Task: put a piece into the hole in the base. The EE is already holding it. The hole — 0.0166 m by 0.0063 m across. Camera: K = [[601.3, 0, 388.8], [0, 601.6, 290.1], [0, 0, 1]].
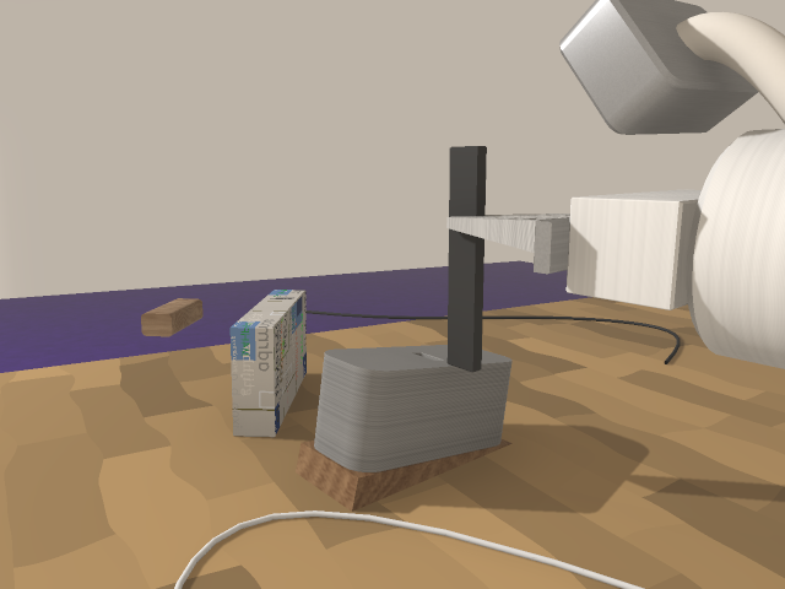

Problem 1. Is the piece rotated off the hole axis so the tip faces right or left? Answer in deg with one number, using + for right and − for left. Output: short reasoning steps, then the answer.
Tip at [464, 367]
50 mm back along its center line: [466, 262]
If it were straight, that would be at [478, 261]
The difference has a component of 12.4 px left
At about 2.2 px/mm, that's 12.4 / 2.2 = 5.6 mm
Its back end leans asin(5.6 / 50) = 6° that way, so its tip points right
=> 6
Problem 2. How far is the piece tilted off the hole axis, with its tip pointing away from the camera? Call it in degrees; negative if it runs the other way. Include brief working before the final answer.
If it were straight, the piece would be seen about 79° from end-on
It's seen about 71° from end-on
Its back end leans 79 - 71 = 8° toward the camera, so its tip points away from the camera
=> 8
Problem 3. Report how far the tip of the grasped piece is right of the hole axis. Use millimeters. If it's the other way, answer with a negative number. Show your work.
Tip at [464, 367], hole at [428, 356]
Gap along the axis ≈ 0.6 mm
Pushed straight in, it lands at [463, 368]
Its miss has a component of 36.8 px right
Scale that way ≈ 2.07 px/mm
Offset = 36.8 / 2.07 = 17.8 mm
=> 17.8
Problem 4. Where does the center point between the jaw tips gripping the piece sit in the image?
[459, 221]
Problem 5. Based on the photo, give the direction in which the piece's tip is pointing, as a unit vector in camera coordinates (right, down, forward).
[0.01, 0.98, 0.20]
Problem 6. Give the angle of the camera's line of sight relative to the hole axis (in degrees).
79
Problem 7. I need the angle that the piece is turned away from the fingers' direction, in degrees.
90
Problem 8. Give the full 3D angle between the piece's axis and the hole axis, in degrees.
10
